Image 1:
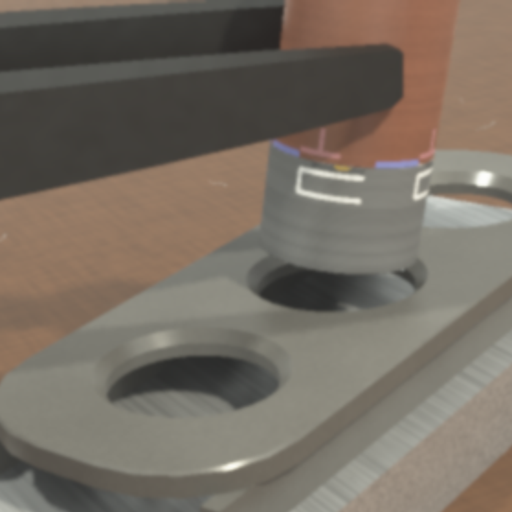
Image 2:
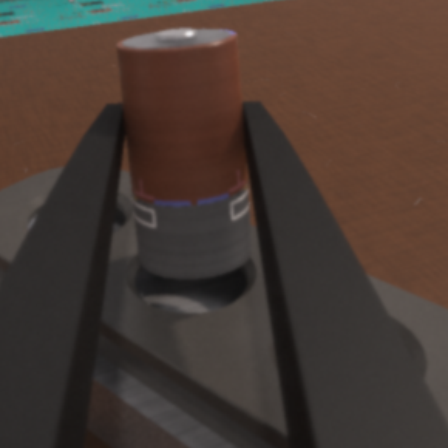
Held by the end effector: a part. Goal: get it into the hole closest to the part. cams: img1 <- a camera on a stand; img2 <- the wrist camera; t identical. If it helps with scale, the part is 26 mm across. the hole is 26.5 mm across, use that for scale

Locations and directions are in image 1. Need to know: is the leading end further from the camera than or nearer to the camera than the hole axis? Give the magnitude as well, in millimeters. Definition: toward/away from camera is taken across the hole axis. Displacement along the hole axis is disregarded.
nearer, 1.1 mm
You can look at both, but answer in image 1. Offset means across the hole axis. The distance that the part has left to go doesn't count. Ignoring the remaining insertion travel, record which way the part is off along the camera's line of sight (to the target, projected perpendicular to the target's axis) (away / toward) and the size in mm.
Toward, 1.1 mm
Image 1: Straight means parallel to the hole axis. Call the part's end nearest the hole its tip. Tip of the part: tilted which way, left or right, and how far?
8° to the left
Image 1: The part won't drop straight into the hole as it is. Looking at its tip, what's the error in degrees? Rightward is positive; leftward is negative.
-8°
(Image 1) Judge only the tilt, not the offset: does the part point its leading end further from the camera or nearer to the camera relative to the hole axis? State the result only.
nearer
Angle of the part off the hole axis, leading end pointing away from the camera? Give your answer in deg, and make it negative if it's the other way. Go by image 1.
-5
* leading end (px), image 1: [337, 250]
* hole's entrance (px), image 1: [336, 274]
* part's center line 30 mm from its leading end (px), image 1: [363, 60]
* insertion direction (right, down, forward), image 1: [0.08, 0.83, 0.55]
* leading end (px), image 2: [195, 253]
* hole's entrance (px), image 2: [191, 271]
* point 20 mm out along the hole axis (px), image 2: [188, 194]
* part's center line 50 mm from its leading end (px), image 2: [176, 37]
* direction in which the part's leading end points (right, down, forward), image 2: [0.09, 0.97, 0.21]
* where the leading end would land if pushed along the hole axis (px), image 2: [195, 270]
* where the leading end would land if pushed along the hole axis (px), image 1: [337, 277]
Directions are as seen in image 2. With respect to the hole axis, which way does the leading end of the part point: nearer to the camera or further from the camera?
nearer
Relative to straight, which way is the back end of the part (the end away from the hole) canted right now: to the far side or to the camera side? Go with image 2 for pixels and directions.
Far side
